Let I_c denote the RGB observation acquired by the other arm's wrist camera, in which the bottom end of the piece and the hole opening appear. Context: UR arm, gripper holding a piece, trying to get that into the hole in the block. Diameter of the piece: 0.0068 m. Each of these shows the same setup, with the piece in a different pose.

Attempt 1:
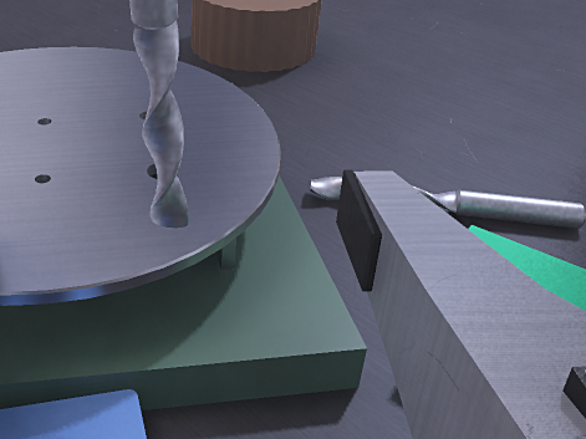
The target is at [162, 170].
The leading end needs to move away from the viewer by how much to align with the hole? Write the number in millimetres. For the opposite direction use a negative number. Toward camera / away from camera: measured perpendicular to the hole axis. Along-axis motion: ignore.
31
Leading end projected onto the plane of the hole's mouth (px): [169, 261]

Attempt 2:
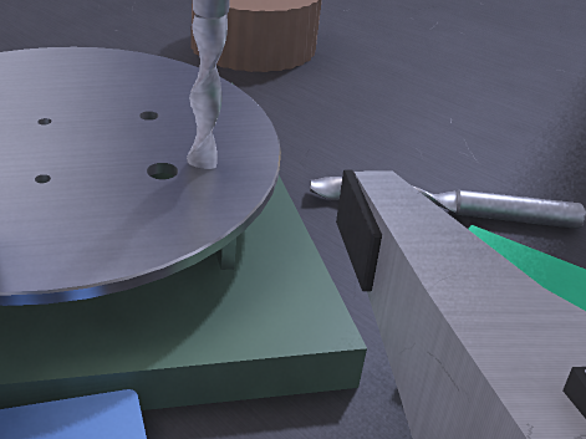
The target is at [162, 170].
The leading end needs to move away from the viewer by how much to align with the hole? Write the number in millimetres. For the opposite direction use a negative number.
-3
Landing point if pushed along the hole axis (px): [201, 165]

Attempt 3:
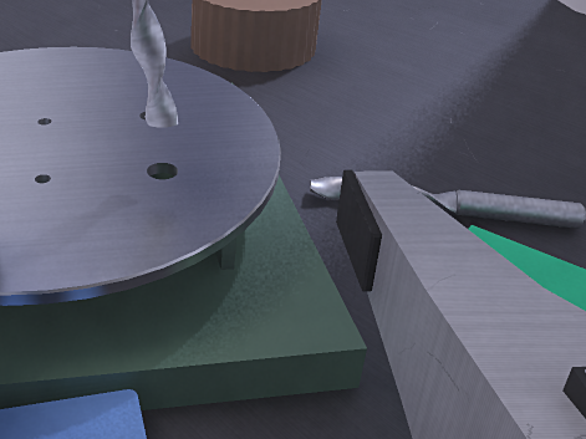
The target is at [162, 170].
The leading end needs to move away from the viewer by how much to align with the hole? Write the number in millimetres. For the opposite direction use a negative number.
1
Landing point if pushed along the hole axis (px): [162, 173]

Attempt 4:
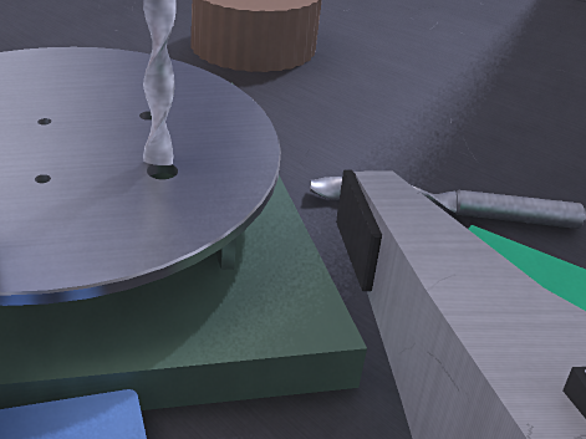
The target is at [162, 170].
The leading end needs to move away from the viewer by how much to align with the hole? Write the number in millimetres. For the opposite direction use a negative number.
-3
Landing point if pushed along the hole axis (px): [158, 163]

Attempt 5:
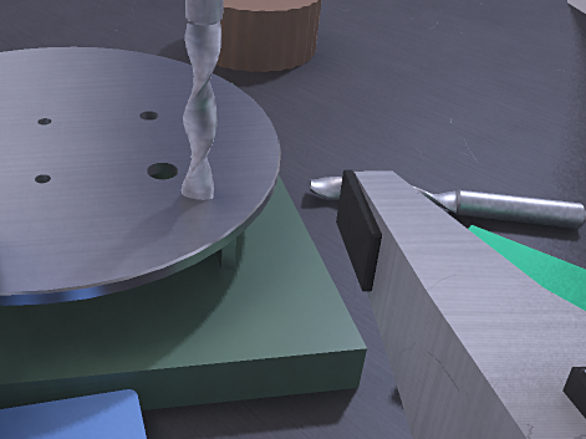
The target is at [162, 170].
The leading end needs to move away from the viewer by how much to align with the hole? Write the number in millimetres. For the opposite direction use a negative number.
9
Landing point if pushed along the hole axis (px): [197, 195]

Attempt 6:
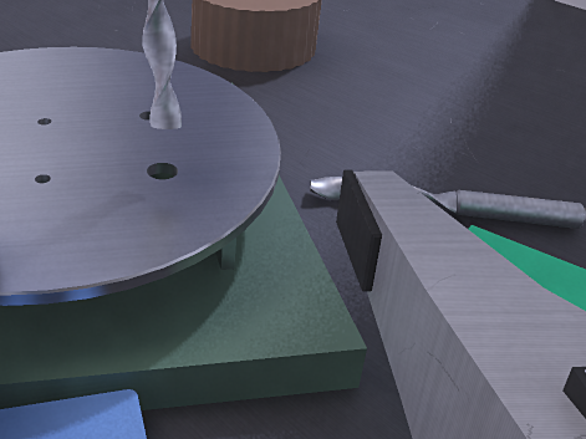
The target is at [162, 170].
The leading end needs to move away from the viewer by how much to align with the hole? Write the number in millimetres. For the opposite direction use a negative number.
1
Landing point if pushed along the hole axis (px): [165, 173]

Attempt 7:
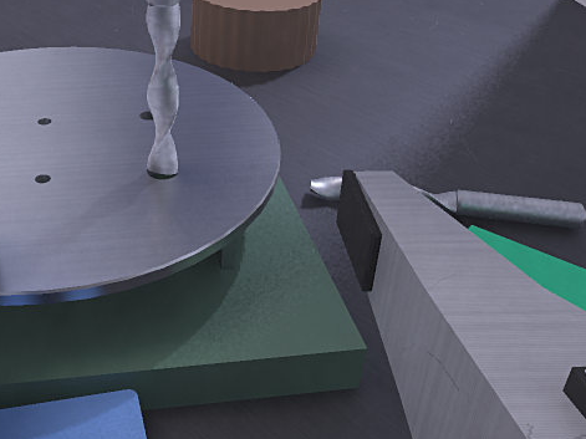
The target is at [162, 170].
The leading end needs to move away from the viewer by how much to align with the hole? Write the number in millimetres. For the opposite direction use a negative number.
0
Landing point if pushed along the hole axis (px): [162, 170]

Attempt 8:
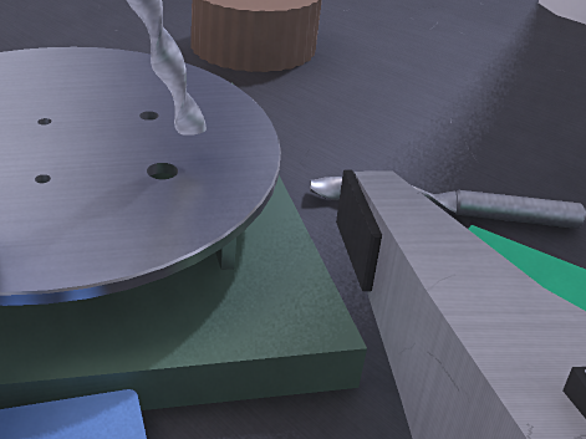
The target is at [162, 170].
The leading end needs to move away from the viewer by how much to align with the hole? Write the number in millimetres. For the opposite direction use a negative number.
-7
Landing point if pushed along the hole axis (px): [191, 155]
